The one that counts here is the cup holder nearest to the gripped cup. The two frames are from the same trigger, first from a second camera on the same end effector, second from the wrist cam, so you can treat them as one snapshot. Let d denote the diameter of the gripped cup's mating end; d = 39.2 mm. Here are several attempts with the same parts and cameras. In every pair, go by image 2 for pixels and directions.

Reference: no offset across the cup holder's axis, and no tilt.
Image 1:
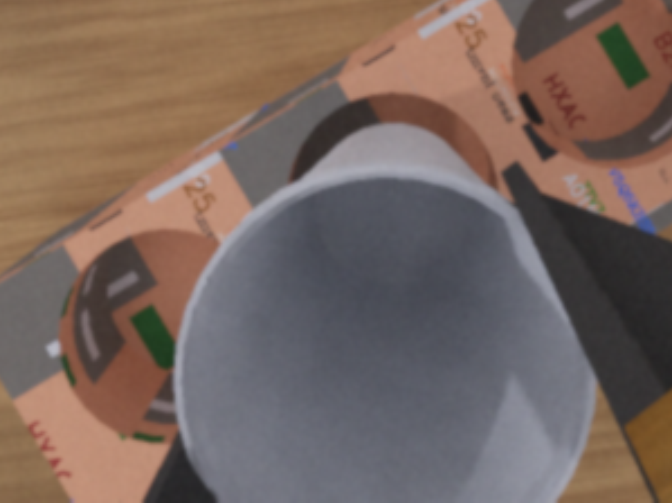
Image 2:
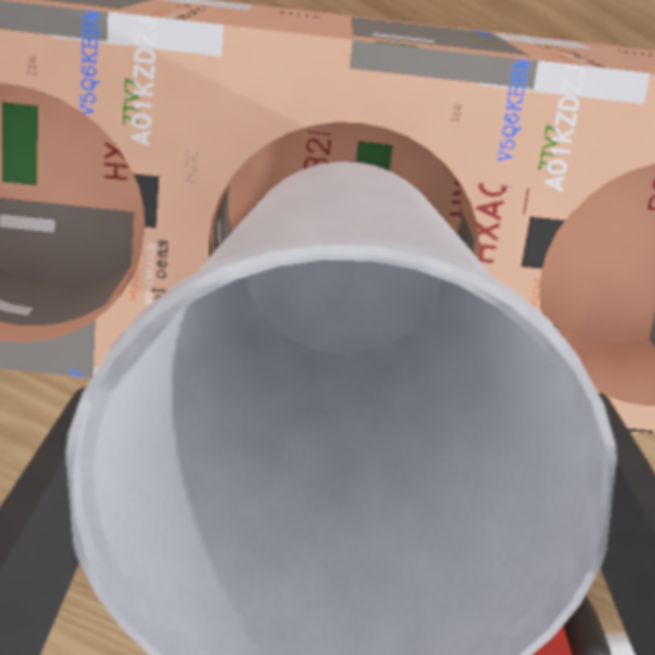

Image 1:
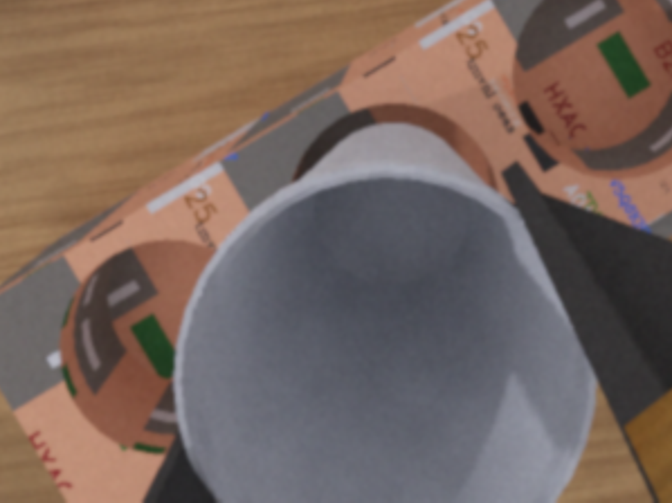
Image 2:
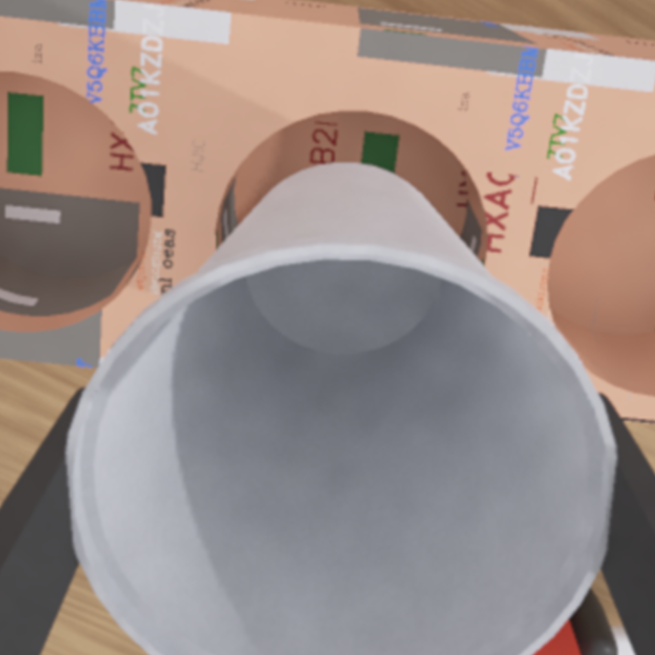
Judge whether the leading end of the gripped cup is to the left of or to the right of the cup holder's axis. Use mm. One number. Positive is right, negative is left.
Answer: -1.4
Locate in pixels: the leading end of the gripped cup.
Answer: (344, 262)
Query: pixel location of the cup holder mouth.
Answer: (351, 242)

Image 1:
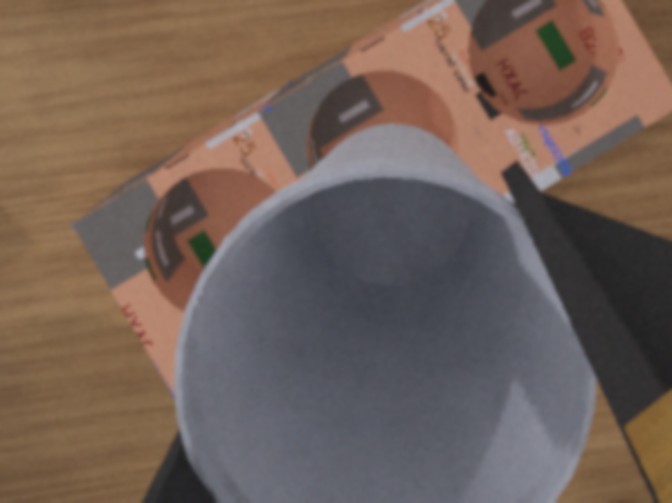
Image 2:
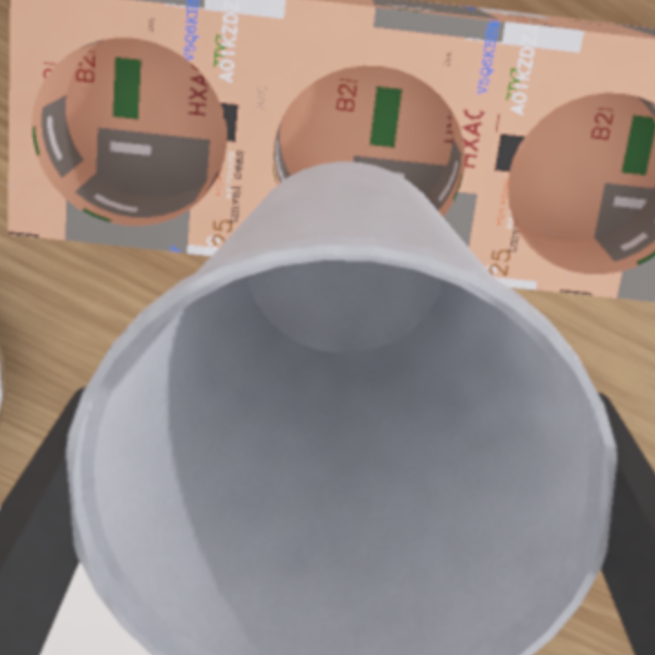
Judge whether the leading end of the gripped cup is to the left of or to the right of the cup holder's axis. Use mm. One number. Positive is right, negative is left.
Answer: -6.1
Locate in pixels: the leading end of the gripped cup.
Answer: (345, 261)
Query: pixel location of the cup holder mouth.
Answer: (368, 160)

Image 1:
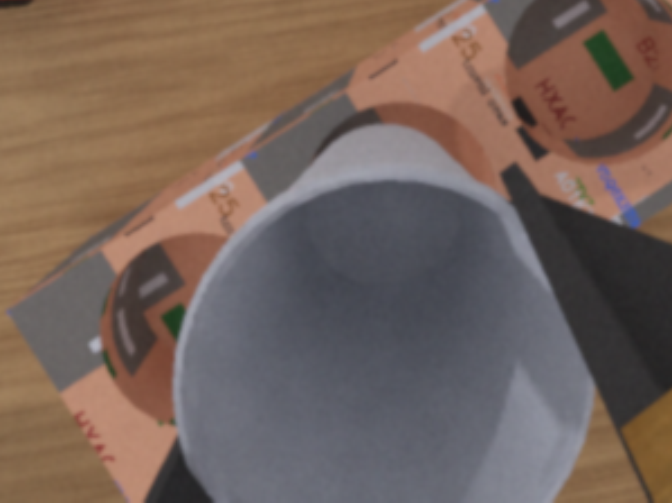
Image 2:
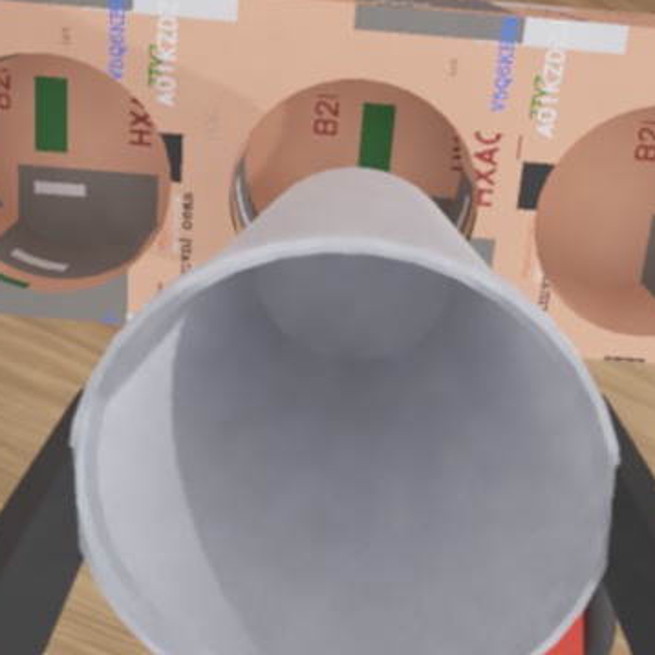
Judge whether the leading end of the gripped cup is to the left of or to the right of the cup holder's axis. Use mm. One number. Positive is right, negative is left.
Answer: -0.3
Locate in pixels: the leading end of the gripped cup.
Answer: (354, 267)
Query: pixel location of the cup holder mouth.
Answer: (354, 201)
